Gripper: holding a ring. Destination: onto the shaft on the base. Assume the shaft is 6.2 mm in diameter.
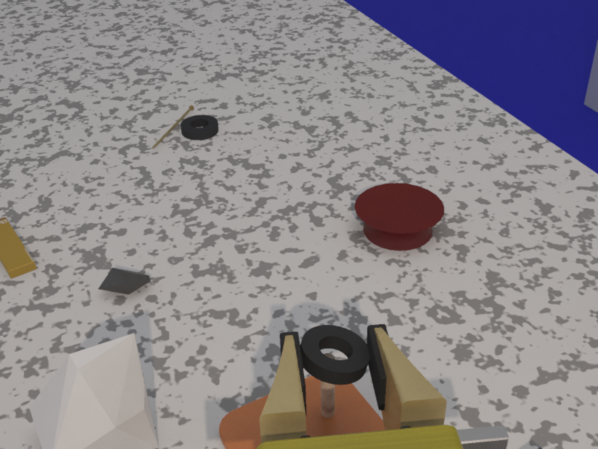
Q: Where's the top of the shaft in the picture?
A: x=327, y=356
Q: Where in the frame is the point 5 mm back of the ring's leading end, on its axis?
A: x=335, y=351
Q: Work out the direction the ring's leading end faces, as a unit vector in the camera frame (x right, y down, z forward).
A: [-0.19, 0.84, 0.51]
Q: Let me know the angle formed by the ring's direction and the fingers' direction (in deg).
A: 92.9 deg
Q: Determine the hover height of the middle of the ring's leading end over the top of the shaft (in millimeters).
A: 10 mm
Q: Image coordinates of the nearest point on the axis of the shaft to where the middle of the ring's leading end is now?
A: x=327, y=339
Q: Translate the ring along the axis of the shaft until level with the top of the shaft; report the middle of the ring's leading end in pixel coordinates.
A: x=332, y=377
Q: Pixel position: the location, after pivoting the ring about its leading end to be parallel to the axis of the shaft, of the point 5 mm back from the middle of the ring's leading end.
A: x=332, y=351
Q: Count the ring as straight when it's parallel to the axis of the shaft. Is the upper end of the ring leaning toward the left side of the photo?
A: No
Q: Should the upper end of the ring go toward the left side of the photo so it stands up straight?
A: Yes
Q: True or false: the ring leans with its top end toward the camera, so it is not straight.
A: False
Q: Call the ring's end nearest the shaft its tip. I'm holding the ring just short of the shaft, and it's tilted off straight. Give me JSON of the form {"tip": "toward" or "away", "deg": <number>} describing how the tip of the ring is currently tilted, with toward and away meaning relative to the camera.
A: {"tip": "toward", "deg": 4.5}
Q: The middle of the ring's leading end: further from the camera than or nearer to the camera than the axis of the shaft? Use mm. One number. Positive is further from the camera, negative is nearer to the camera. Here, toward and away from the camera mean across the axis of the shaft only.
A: -12
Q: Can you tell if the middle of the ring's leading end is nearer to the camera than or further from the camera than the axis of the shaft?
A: Nearer
